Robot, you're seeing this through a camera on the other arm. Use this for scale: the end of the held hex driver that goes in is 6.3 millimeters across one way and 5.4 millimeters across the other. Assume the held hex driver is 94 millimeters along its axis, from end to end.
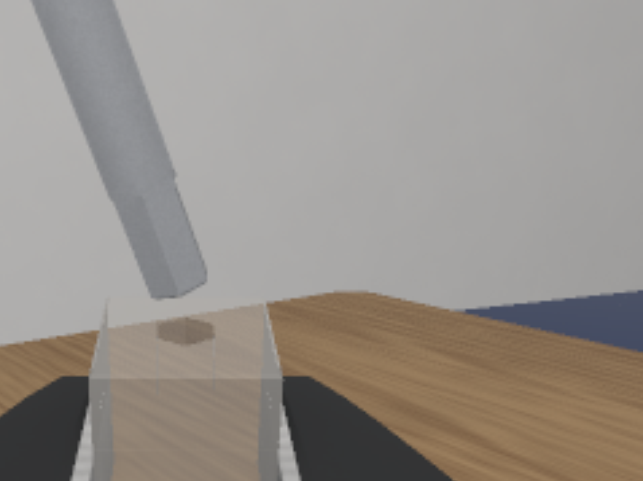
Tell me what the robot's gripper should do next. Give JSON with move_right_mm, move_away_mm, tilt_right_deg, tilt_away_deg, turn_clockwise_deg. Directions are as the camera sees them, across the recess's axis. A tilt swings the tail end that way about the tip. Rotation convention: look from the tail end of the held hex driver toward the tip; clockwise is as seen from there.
{"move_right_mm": 0.5, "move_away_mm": 9.2, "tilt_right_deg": 19, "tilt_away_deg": -1, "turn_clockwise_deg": 1}
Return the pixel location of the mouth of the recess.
(185, 331)
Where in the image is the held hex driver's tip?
(180, 286)
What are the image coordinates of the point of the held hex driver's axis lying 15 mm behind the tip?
(122, 132)
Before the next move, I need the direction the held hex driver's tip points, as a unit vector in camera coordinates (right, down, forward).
[0.33, 0.87, 0.37]
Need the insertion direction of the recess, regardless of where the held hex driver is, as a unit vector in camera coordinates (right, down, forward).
[0.00, 0.91, 0.41]
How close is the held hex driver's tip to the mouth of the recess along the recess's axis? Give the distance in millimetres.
9.0 mm
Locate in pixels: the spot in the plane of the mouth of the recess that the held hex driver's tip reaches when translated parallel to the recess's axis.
(180, 371)
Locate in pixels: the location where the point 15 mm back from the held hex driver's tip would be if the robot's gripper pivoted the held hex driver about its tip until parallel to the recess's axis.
(180, 123)
